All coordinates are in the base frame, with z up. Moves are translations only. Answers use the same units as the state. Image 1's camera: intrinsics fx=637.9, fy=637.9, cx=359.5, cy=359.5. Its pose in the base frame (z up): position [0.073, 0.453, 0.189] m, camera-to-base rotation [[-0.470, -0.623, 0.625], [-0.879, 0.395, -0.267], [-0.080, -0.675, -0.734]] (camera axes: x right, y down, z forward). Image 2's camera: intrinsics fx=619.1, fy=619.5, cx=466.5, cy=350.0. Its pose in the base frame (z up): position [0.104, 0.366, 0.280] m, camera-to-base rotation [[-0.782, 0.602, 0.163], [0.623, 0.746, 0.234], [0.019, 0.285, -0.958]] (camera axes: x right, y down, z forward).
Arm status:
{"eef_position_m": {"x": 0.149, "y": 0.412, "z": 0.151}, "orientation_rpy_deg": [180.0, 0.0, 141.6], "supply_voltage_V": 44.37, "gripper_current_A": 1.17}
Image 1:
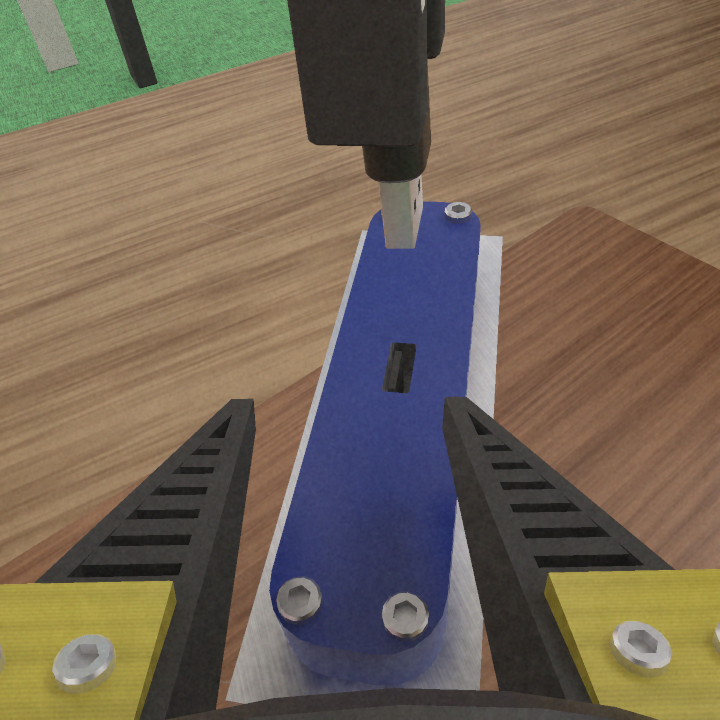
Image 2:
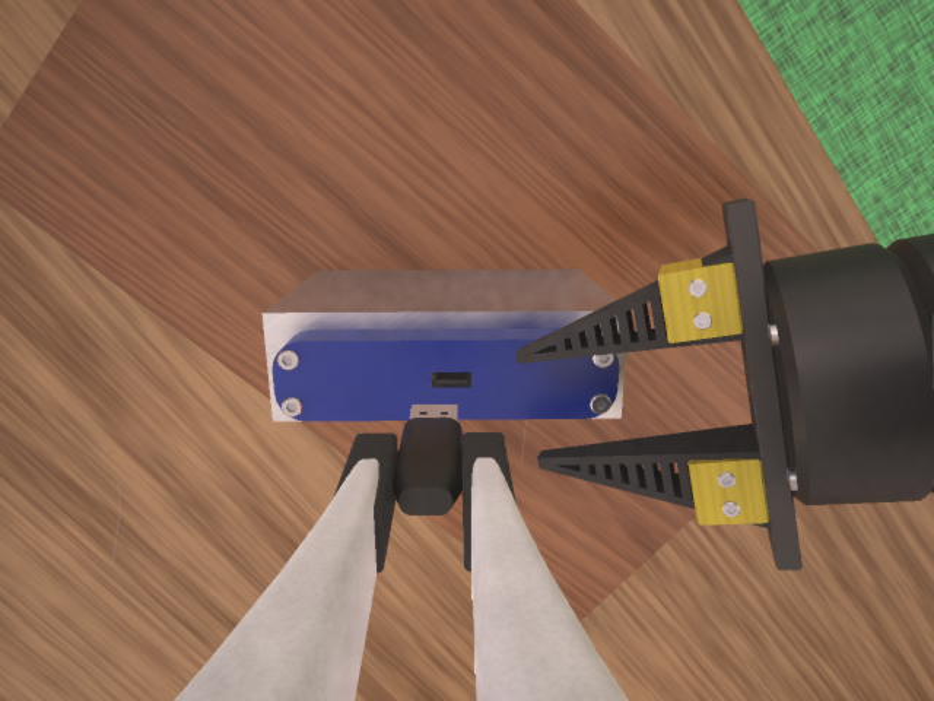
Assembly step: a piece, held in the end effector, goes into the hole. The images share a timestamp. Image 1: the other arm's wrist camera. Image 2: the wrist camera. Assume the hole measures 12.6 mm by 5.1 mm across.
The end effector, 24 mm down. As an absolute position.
{"x": 0.149, "y": 0.412, "z": 0.127}

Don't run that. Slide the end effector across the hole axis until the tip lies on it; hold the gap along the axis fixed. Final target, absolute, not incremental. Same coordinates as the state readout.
{"x": 0.147, "y": 0.416, "z": 0.151}
